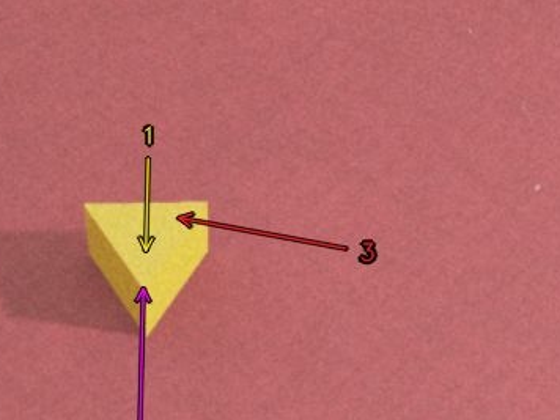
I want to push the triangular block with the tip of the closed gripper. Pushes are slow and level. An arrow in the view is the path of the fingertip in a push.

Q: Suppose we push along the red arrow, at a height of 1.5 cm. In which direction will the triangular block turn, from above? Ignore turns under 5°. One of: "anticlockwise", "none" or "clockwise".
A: anticlockwise
